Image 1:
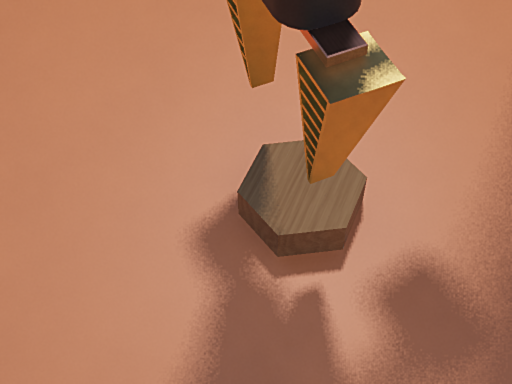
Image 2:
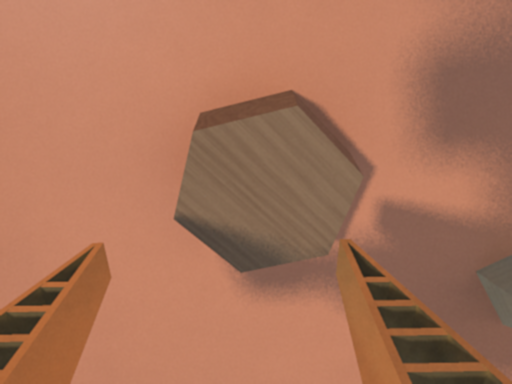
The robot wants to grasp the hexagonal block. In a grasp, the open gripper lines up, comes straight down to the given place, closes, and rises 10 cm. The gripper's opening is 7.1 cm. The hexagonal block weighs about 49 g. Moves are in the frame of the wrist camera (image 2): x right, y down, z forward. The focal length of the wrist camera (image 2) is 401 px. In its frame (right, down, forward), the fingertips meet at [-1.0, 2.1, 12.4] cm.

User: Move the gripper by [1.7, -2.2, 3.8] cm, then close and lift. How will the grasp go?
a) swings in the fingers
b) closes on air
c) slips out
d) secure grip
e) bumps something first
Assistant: e

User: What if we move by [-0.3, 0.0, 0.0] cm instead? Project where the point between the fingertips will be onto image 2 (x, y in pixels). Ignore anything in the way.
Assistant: [213, 258]

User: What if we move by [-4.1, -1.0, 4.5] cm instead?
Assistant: [134, 216]

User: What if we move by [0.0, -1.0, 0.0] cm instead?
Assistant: [222, 225]

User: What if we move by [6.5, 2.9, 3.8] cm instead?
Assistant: [393, 316]

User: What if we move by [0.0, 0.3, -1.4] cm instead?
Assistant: [218, 279]

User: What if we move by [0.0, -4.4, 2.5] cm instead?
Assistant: [228, 129]

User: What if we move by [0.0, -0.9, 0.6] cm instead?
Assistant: [224, 226]
